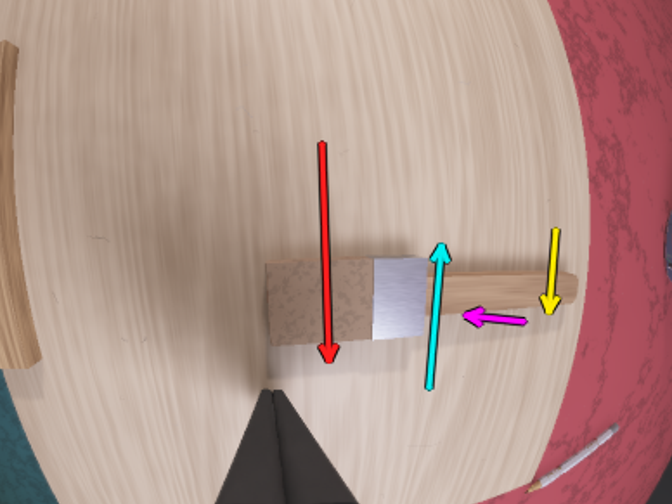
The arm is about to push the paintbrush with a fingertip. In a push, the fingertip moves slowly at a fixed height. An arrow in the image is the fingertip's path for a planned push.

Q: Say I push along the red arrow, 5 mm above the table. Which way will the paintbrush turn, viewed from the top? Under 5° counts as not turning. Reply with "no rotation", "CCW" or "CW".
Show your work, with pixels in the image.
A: The push goes from [322, 144] to [329, 360].
In the image, it goes mostly down.
The center of mass is at [435, 293].
The push's line passes left of the center of mass.
Pushing down, left of the center of mass, turns it counterclockwise.
Answer: CCW
